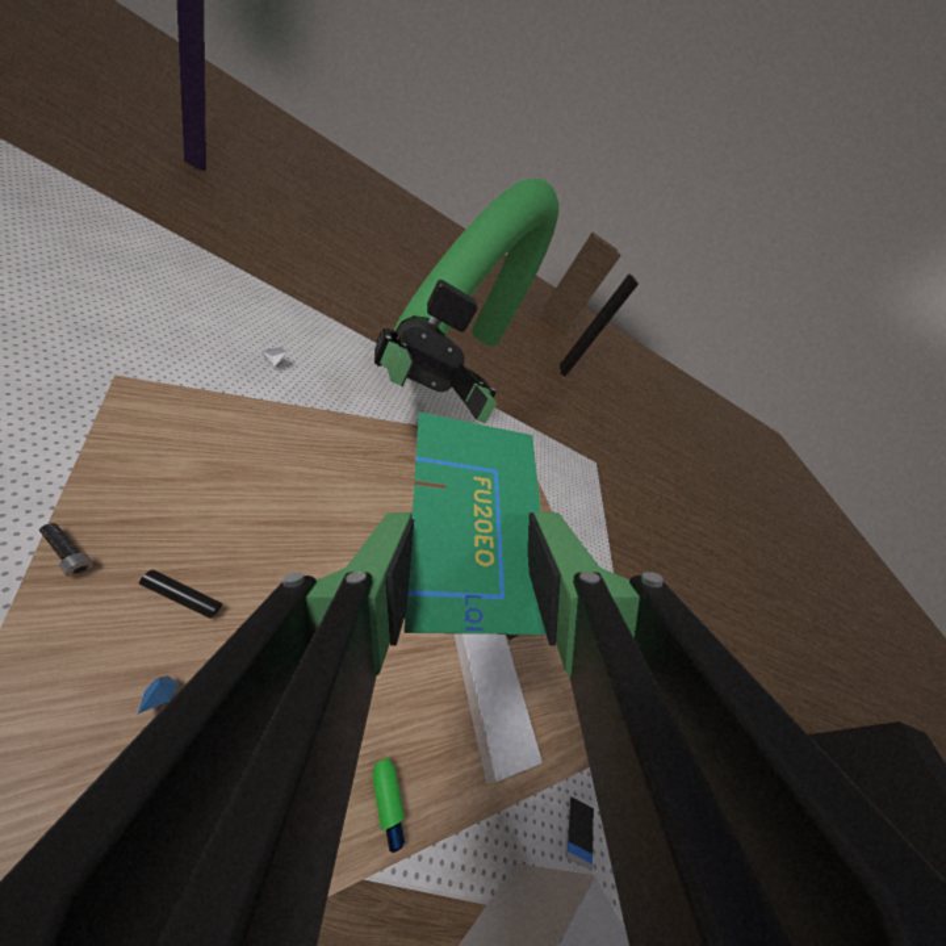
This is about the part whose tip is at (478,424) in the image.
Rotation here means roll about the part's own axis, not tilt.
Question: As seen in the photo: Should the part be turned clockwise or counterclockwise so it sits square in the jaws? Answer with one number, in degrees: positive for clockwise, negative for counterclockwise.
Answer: -20
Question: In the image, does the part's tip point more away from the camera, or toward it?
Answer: Away
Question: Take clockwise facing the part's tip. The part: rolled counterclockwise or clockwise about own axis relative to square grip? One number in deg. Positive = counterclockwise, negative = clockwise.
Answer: 20
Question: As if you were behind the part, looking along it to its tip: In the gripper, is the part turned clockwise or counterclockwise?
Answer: Clockwise
